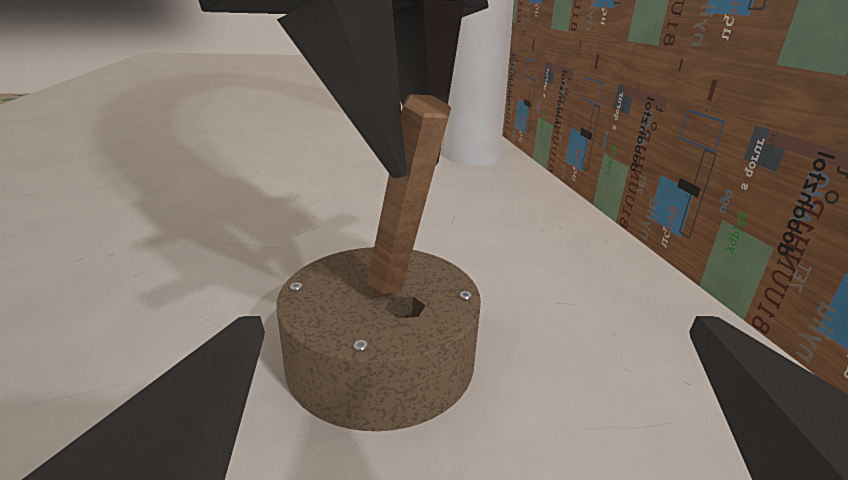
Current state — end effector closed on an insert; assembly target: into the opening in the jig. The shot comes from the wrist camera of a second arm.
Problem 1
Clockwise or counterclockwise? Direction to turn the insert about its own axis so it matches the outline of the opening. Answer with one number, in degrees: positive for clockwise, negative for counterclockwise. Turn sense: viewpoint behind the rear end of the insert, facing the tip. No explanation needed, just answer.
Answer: 12.0
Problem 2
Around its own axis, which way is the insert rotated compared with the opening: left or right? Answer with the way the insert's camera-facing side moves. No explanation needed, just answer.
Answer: right
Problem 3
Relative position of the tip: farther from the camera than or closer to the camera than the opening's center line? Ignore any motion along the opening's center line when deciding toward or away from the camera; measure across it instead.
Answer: farther
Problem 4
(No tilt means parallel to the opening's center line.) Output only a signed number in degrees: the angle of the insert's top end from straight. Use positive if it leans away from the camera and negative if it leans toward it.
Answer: -12.8
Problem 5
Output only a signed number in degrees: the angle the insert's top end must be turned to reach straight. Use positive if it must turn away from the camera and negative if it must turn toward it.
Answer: 12.8
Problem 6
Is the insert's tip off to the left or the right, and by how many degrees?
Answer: The left, 10.0°
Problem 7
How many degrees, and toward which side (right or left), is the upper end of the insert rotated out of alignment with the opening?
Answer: 10.0° to the right
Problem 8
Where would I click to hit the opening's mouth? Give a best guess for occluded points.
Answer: (405, 307)
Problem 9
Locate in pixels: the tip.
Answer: (385, 281)
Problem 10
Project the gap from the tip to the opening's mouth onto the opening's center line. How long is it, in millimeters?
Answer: 8.7 mm
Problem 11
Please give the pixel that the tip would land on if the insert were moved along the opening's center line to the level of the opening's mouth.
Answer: (385, 296)
